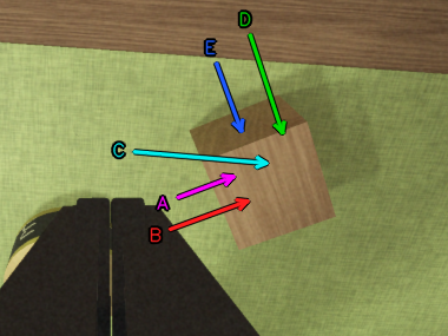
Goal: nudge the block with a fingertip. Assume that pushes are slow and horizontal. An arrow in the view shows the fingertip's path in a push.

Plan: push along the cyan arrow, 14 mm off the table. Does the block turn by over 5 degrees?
Yes.
